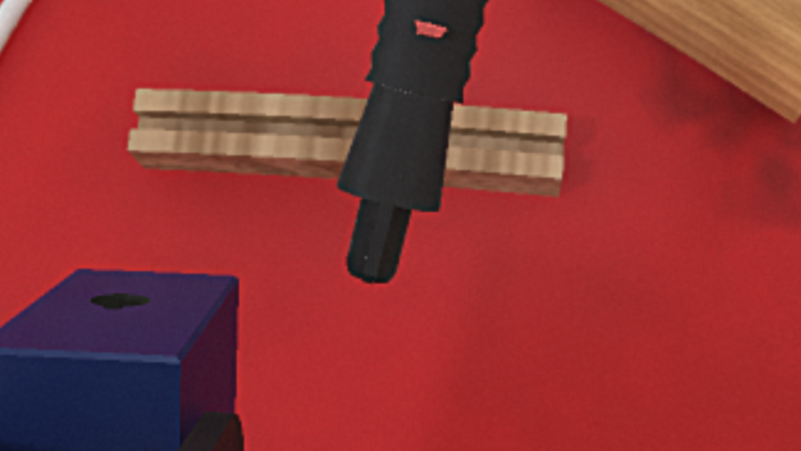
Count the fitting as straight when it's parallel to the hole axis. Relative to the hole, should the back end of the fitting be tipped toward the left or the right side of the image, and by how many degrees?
Toward the left side, 9 degrees
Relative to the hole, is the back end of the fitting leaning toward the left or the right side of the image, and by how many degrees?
Toward the right side, 9 degrees
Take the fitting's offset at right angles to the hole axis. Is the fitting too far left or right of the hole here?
right
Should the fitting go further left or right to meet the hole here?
left
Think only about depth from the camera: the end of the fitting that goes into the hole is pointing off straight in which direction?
Away from the camera
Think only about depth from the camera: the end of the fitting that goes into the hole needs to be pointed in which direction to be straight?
Toward the camera
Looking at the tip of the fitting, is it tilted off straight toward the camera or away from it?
Away
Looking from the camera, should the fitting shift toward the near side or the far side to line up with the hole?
Near side
